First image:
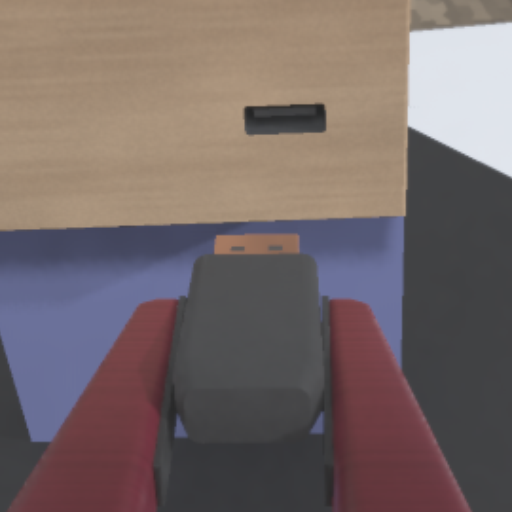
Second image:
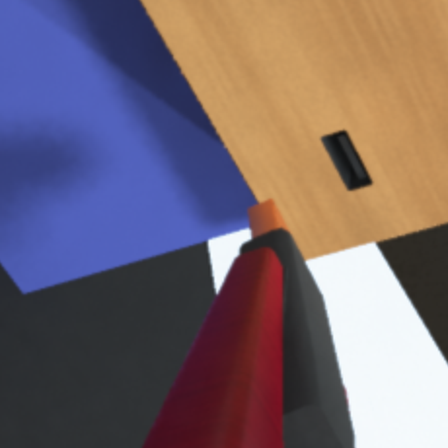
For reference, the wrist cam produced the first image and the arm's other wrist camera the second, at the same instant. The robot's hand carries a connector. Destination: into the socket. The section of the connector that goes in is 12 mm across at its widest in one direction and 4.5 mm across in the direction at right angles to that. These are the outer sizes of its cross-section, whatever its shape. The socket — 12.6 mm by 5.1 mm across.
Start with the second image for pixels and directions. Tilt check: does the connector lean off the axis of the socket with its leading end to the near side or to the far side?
Far side
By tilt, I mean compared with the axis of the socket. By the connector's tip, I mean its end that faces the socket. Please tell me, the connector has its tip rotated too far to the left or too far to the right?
Too far to the left.
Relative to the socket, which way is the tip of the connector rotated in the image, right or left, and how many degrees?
Left, 13.7 degrees
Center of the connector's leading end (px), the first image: (257, 248)
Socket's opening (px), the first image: (285, 119)
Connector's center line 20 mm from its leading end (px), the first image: (254, 305)
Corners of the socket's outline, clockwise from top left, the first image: (242, 106), (325, 103), (326, 132), (245, 135)
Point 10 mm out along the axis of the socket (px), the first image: (284, 155)
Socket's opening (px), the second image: (347, 161)
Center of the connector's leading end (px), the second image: (274, 230)
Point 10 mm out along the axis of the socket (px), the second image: (340, 195)
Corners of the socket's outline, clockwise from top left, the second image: (319, 137), (345, 128), (374, 184), (348, 192)
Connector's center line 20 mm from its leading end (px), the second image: (287, 306)
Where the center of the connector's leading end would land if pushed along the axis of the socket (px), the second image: (293, 155)
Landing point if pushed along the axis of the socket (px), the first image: (261, 167)
